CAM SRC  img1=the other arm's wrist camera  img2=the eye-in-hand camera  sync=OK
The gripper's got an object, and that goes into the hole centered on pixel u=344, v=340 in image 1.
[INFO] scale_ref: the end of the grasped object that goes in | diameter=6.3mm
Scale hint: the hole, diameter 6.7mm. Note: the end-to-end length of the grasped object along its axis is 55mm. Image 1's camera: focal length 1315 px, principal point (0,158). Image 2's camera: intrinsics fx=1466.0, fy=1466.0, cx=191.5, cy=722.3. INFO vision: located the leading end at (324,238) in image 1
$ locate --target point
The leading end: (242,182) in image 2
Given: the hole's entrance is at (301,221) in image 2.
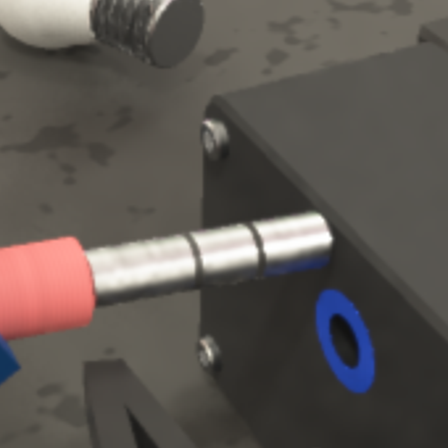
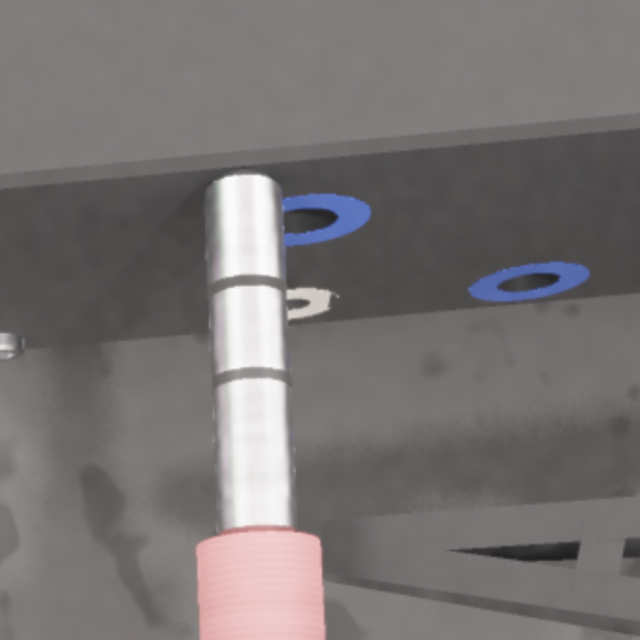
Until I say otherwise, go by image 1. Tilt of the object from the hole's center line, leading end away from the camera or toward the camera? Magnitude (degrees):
Away, 1.8°

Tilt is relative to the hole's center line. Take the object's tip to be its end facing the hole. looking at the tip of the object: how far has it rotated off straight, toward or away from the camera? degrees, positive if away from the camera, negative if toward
+1.8°

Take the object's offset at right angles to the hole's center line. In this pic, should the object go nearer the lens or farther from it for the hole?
Farther

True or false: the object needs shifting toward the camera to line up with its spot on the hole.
False
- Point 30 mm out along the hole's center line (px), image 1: (106,414)
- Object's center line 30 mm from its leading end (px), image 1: (77,281)
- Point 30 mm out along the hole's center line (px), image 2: (329,556)
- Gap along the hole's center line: 0 mm
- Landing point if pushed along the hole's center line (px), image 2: (242,177)
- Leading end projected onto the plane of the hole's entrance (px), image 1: (327,237)
